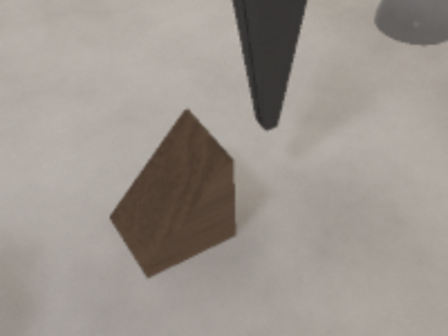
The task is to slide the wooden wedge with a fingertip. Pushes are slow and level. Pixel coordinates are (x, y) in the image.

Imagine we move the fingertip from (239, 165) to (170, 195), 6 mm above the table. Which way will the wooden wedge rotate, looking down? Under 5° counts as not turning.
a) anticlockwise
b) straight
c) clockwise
a
